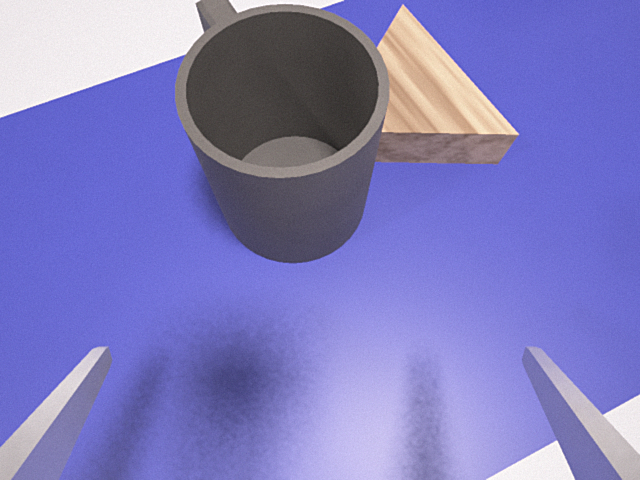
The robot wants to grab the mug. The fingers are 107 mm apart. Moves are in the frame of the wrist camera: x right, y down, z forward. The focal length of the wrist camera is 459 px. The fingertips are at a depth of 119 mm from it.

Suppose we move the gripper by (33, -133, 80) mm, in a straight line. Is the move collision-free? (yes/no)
no

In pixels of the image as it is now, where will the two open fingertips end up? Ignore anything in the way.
(270, 0) and (517, 1)

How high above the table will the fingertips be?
51 mm
